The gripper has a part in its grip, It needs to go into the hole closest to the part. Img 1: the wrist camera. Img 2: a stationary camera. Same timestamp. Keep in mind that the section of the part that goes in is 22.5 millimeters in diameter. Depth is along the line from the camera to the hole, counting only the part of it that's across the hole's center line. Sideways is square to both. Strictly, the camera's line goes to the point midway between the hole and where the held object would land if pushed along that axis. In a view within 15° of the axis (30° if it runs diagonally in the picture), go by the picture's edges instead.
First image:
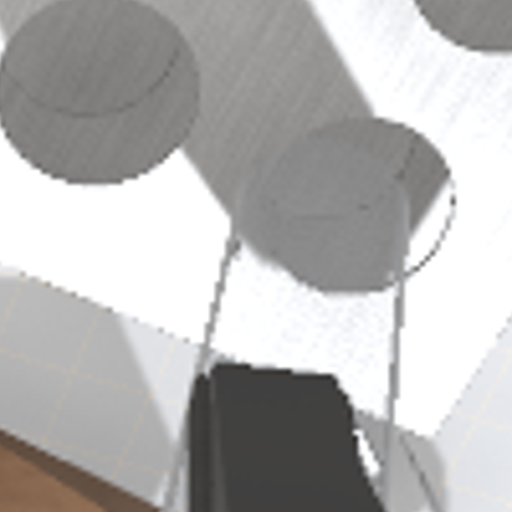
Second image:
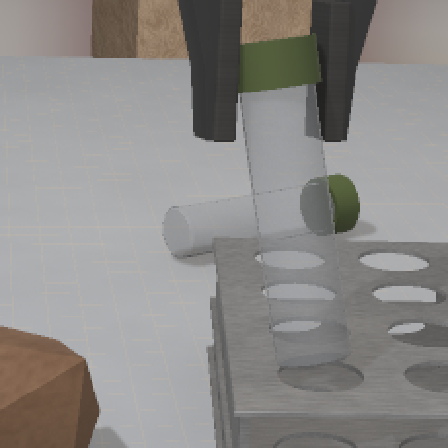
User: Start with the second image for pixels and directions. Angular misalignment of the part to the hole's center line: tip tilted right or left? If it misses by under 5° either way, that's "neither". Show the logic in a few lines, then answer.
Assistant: Tip at [313, 360]
50 mm back along its center line: [291, 193]
If it were straight, that would be at [323, 196]
The difference has a component of 33.0 px left
At about 3.43 px/mm, that's 33.0 / 3.43 = 9.6 mm
Its back end leans asin(9.6 / 50) = 11° that way, so its tip points right
Answer: right

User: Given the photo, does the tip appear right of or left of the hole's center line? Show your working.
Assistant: Tip at [313, 360], hole at [320, 375]
Gap along the axis ≈ 2.6 mm
Pushed straight in, it lands at [313, 369]
Its miss has a component of 7.7 px left
Scale that way ≈ 3.4 px/mm
Offset = 7.7 / 3.4 = 2.3 mm
Answer: left

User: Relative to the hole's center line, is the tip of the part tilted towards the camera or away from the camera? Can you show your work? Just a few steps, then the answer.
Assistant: If it were straight, the part would be seen about 69° from end-on
It's seen about 79° from end-on
Its back end leans 79 - 69 = 10° away from the camera, so its tip points towards the camera
Answer: towards

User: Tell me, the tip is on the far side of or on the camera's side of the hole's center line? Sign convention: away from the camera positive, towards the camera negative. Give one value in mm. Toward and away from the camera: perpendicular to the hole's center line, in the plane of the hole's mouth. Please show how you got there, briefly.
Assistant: The second image: tip at [313, 360], hole at [320, 375]
The first image: tip at [322, 213], hole at [357, 208]
Let g be the gap along the axis, d the offset away from the second image's camera, and s the offset to the right in the second image
s ≈ -2.3 mm
In the second image it looks 4.1 mm out along the axis: 0.93 g + 0.36 d = 4.1
In the first image it looks -1.2 mm out along the axis: 0.46 g - 0.75 d - 0.48 s = -1.2
Solving: g = 2.6 mm, d = 4.7 mm
Answer: 4.7

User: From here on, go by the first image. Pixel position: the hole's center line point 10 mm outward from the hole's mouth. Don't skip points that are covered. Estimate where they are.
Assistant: [372, 242]

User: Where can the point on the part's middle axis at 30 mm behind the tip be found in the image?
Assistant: [302, 341]

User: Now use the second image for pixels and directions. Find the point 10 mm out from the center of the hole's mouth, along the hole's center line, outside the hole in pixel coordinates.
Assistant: [322, 342]

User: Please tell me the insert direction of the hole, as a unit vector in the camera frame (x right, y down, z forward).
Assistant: [-0.06, 0.98, 0.18]

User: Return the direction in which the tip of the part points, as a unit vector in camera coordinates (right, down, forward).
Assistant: [0.13, 0.99, 0.03]

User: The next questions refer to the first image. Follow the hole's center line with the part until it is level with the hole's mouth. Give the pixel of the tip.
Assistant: [319, 205]

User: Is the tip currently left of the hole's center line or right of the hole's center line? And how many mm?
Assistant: left, 4.4 mm

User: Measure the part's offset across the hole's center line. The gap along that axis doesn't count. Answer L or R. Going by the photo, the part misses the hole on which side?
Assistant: L
